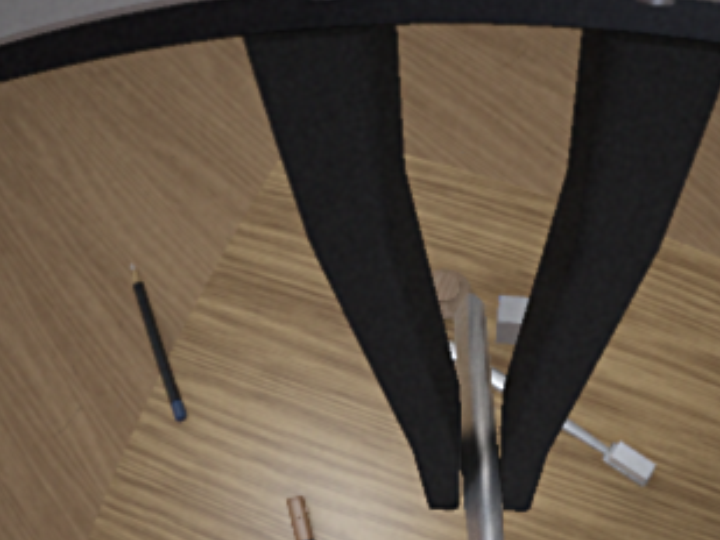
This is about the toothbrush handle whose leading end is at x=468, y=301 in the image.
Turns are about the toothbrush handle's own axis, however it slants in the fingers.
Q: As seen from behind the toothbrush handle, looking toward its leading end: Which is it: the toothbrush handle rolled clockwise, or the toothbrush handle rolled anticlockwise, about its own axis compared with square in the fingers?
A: clockwise
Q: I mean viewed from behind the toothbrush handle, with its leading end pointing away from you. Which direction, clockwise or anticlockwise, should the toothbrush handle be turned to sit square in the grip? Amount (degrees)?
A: anticlockwise, 29.6°
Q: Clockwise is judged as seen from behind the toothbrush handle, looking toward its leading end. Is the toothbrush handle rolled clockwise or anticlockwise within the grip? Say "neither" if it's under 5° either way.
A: clockwise
